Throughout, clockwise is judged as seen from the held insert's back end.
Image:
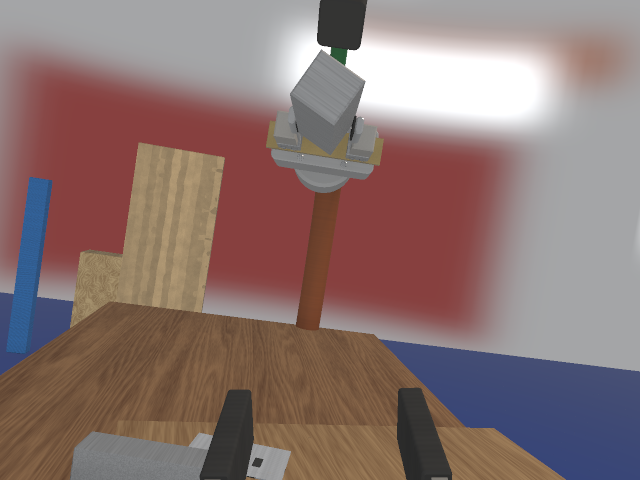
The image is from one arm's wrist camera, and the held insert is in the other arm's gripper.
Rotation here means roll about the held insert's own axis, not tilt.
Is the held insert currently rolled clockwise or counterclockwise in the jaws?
counterclockwise
